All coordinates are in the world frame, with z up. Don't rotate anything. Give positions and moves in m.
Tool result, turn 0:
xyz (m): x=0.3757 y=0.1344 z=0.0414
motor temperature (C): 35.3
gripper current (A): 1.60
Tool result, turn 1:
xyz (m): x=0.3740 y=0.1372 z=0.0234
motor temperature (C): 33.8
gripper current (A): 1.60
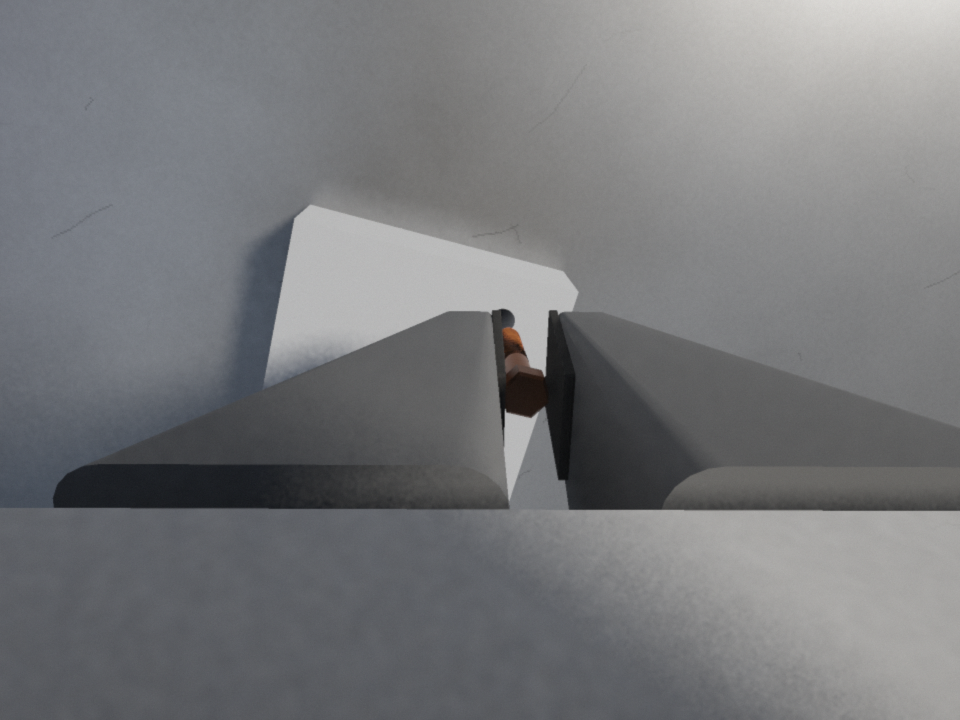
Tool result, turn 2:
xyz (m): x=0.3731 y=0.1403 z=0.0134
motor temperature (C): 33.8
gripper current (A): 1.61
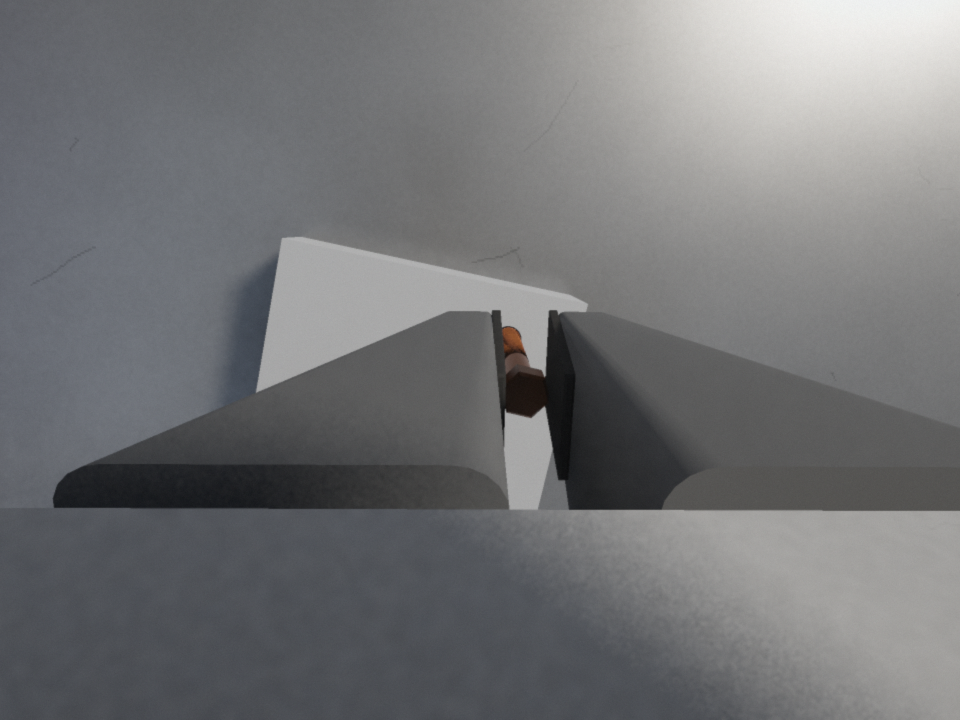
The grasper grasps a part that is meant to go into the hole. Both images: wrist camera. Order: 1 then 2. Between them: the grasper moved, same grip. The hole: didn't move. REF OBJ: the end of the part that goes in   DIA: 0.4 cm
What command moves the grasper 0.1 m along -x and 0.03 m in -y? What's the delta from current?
x=-0.1000 y=-0.0300 z=0.0000
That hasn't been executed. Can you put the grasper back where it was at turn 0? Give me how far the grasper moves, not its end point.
x=0.0026 y=-0.0059 z=0.0280
